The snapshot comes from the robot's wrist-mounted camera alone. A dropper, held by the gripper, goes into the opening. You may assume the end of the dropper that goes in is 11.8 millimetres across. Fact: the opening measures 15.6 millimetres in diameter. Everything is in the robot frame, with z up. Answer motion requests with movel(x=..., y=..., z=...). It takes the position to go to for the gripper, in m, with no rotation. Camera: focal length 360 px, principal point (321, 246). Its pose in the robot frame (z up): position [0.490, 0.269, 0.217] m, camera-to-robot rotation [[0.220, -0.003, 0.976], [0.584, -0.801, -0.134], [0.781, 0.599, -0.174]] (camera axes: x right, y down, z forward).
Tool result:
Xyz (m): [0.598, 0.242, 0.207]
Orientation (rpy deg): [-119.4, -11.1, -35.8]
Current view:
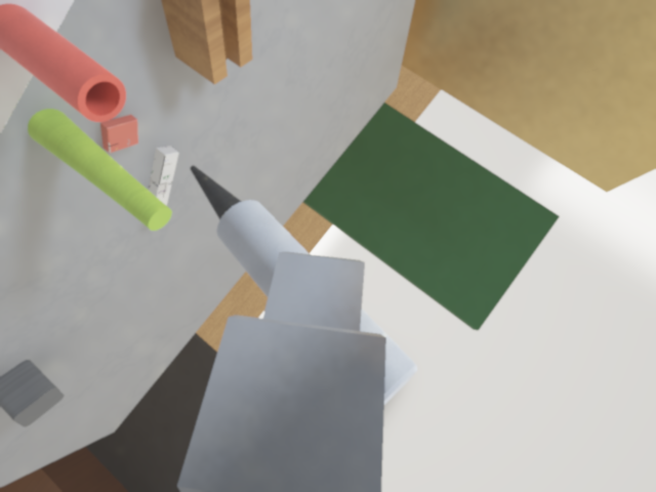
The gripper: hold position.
movel(x=0.598, y=0.242, z=0.207)
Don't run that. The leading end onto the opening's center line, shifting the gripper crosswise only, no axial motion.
movel(x=0.600, y=0.241, z=0.207)
